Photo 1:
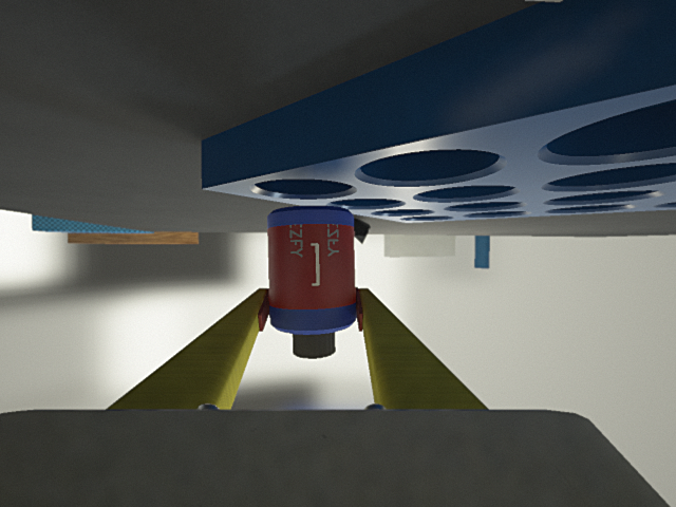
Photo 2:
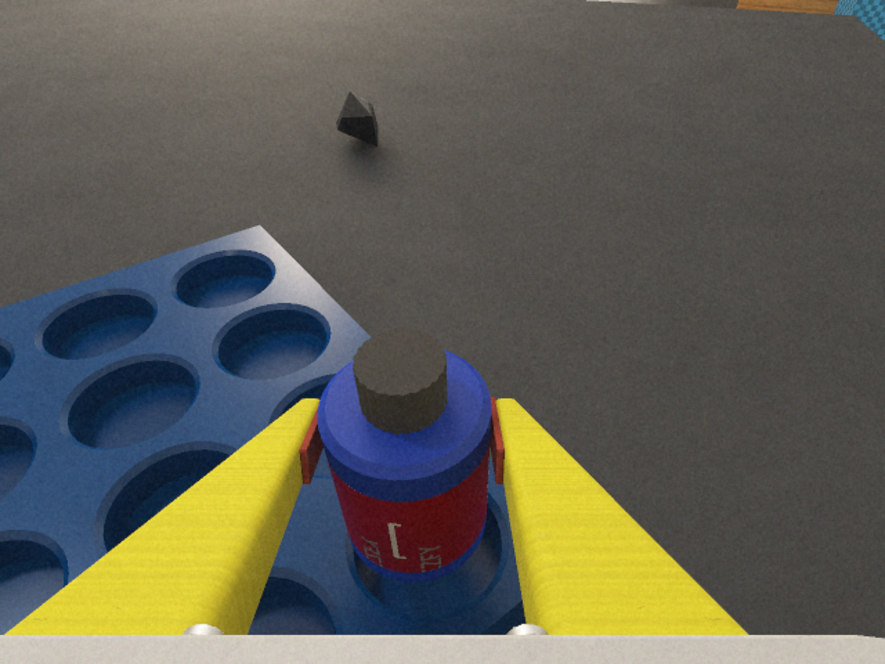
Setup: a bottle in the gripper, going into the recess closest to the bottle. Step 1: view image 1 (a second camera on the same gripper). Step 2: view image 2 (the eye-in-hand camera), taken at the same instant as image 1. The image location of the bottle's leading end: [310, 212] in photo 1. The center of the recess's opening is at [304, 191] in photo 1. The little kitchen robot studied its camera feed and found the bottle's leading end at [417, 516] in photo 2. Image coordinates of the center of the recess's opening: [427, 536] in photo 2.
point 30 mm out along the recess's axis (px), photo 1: [304, 258]
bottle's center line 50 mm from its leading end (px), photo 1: [313, 324]
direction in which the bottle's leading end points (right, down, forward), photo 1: [-0.03, -1.00, 0.01]
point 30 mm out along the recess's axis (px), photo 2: [425, 474]
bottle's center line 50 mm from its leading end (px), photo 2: [403, 398]
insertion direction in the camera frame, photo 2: [0.00, 0.76, 0.65]
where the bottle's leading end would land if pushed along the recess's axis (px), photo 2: [418, 534]
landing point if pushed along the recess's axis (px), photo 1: [310, 191]

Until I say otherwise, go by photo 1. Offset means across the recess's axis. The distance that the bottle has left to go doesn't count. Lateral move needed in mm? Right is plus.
-2.8 mm

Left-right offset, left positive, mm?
-2.8 mm

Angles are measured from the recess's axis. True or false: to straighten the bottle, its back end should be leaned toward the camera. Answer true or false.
false

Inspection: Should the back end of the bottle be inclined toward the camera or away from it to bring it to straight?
The back end should be inclined 2° away from the camera.
